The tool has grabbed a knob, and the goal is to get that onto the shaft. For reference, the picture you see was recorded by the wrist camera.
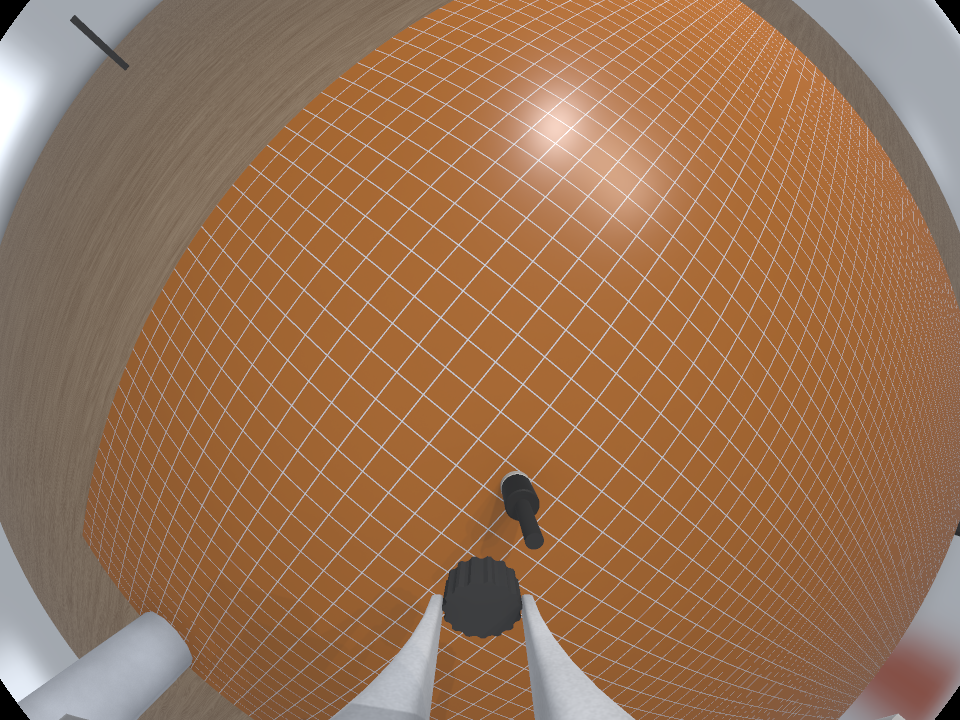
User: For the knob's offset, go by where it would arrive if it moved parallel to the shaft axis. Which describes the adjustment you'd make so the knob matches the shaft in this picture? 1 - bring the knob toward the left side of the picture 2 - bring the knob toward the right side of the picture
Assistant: 2
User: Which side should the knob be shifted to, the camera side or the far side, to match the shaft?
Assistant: The camera side, 10 mm.
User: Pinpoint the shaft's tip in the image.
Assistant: (534, 541)
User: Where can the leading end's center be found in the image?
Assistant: (482, 585)
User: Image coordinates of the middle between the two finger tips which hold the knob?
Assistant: (482, 602)
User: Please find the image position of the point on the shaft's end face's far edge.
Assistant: (535, 549)
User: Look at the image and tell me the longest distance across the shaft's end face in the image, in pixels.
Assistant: 19 px
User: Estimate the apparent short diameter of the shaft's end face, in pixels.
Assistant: 16 px
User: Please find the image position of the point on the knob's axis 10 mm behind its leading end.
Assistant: (482, 604)
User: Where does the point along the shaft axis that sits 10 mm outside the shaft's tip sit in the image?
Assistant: (539, 556)
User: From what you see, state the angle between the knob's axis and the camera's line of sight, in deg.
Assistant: 36°
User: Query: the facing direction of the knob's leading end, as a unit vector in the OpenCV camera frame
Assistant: [0.00, 0.00, 1.00]
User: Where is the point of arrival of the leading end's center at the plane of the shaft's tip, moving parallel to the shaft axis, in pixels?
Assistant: (482, 575)
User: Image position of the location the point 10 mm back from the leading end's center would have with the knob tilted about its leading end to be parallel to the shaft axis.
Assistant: (482, 603)
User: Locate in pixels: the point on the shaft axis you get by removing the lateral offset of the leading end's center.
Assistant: (537, 549)
